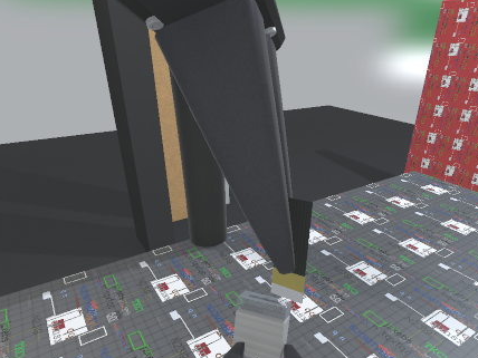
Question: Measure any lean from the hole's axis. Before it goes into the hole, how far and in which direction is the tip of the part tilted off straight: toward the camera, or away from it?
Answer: 6.1° away from the camera

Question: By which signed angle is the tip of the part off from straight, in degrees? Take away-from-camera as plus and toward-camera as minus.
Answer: +6.1°

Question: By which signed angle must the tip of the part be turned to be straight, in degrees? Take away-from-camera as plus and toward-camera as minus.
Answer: -6.1°

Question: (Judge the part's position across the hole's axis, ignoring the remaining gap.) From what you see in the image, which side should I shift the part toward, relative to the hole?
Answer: The left

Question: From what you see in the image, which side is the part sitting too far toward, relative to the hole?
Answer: The right

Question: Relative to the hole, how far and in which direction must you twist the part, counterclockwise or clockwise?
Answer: Twist it 14.2° counterclockwise.

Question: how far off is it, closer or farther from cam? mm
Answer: closer, 10.4 mm

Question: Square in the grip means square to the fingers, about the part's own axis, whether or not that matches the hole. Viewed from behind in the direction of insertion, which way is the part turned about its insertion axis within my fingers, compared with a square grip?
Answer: Clockwise

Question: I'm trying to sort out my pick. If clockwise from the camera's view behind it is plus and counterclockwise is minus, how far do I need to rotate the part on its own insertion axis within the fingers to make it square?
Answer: -23.8°

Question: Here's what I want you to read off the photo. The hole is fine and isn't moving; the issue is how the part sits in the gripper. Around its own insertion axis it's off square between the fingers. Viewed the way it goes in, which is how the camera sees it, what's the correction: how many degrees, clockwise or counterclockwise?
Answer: 23.8 degrees counterclockwise

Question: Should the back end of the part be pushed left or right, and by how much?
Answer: Right, 2.2°
